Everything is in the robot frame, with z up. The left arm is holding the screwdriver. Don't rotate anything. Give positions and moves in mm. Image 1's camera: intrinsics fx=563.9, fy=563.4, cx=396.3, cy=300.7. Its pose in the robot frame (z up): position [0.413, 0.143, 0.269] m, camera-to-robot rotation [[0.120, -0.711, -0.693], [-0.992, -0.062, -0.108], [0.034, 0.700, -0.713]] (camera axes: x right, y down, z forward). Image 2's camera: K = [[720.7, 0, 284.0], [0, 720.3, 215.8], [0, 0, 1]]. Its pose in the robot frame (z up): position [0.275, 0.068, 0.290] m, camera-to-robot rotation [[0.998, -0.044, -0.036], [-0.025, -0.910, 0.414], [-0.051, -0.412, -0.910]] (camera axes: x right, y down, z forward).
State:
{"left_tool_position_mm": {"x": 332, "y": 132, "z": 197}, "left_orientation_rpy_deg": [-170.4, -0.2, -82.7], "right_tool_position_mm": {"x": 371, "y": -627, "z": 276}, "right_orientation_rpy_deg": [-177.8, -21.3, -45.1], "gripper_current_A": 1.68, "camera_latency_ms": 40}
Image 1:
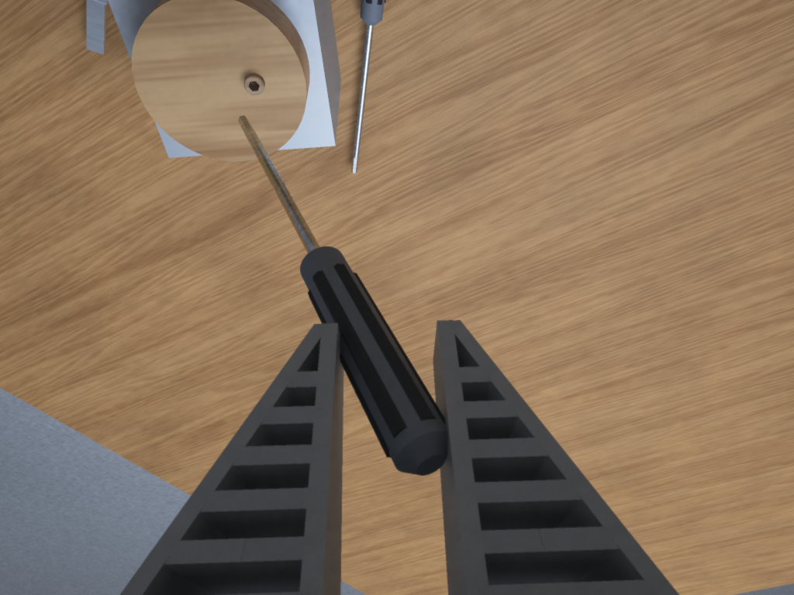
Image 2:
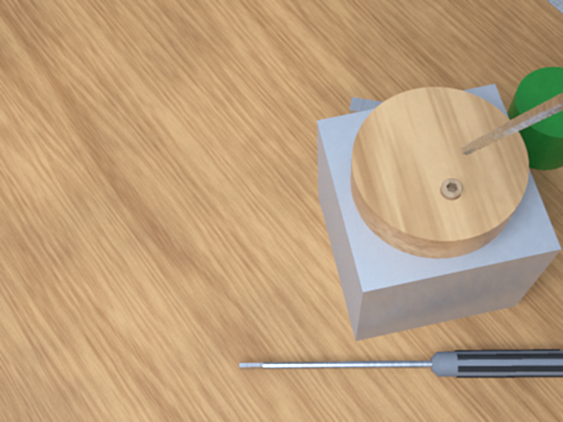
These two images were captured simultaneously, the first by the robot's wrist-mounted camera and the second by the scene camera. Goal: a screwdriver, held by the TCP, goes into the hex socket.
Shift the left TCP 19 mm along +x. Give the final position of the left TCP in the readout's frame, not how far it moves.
{"x": 351, "y": 132, "z": 197}
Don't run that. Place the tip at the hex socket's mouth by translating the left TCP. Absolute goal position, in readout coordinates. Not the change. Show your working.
Now at {"x": 332, "y": 132, "z": 197}
Move by {"x": 0, "y": 0, "z": -25}
x: 332 + 0 = 332
y: 132 + 0 = 132
z: 197 - 25 = 172
=> {"x": 332, "y": 132, "z": 172}
